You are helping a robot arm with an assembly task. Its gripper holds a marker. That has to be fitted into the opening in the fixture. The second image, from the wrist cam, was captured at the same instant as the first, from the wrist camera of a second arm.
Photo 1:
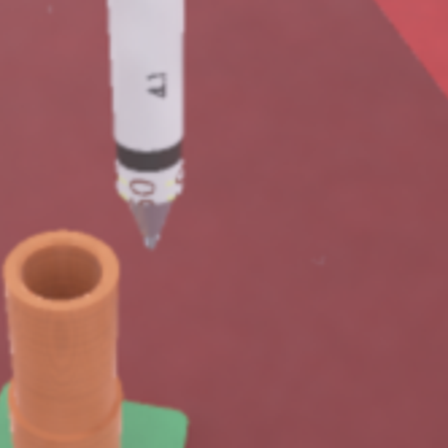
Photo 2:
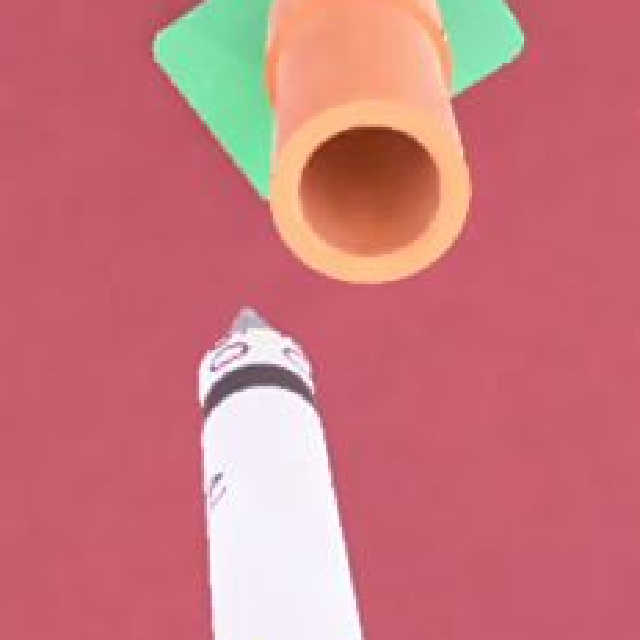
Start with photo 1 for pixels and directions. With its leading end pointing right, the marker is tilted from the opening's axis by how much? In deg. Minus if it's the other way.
4

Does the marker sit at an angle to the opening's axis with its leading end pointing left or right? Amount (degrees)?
4 deg right

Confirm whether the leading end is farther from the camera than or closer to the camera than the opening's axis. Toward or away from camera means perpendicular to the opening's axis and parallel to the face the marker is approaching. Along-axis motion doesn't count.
closer

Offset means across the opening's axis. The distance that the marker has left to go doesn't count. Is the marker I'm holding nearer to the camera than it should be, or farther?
It's nearer than it should be.

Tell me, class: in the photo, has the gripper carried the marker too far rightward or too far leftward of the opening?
It has carried it too far rightward.

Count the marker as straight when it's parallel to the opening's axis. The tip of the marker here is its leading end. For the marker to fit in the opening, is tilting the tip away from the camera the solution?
Yes

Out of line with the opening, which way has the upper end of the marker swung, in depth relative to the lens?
Away from the lens
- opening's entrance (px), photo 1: (61, 268)
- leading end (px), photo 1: (151, 247)
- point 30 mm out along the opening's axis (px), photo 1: (58, 161)
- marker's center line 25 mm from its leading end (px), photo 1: (148, 147)
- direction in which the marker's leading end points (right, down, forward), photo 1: [0.07, 0.80, 0.60]
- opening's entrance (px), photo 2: (370, 195)
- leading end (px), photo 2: (246, 311)
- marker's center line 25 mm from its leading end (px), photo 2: (260, 420)
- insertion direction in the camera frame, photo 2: [-0.01, -0.47, 0.88]
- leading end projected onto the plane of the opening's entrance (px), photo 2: (249, 276)
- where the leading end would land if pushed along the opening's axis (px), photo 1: (149, 279)
